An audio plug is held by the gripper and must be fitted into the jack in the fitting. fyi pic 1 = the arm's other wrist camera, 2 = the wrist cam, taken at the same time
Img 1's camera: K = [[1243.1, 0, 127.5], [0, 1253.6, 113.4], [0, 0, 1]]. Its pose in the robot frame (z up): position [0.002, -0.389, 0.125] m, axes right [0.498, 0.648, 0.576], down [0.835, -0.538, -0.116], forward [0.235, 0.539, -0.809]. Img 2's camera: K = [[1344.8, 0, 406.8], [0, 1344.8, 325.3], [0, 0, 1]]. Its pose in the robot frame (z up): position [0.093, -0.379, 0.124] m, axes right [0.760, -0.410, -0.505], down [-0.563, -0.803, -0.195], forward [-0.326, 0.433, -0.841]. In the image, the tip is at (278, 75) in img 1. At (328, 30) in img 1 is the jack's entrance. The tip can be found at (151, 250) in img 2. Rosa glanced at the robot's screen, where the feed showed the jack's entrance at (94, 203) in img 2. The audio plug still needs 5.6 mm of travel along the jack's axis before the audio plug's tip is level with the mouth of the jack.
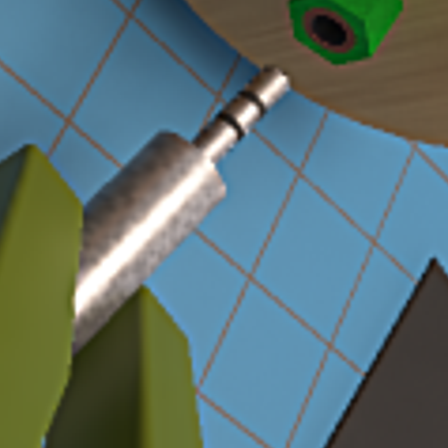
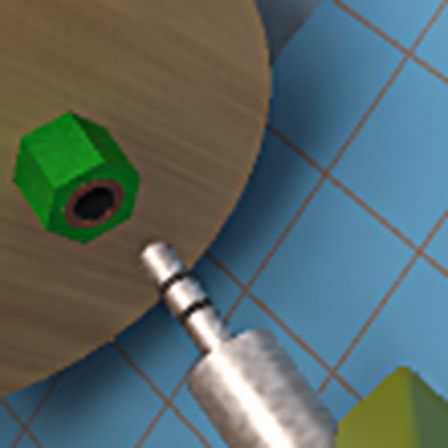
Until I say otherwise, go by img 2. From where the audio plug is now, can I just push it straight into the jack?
No. Swing the audio plug's back end 10.8 deg to the near side, pivoting on its tip. Shift the audio plug 1.9 mm left and 3.4 mm to the near side. Then guide it straight in.
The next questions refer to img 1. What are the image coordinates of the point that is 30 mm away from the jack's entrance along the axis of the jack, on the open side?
(177, 247)
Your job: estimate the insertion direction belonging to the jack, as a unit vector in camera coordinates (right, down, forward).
[0.54, -0.69, 0.48]
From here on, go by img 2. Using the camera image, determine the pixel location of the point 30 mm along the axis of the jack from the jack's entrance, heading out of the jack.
(250, 432)
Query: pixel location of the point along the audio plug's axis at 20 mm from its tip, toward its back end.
(267, 412)
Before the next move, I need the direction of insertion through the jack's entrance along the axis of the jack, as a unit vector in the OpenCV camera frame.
[-0.55, -0.68, 0.49]
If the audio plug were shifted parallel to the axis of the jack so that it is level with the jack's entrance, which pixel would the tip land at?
(124, 212)
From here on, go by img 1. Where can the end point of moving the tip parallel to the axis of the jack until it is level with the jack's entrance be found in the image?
(304, 39)
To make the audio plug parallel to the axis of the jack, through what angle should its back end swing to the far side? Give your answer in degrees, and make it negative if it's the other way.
-7.2
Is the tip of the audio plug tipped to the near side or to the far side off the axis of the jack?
Near side
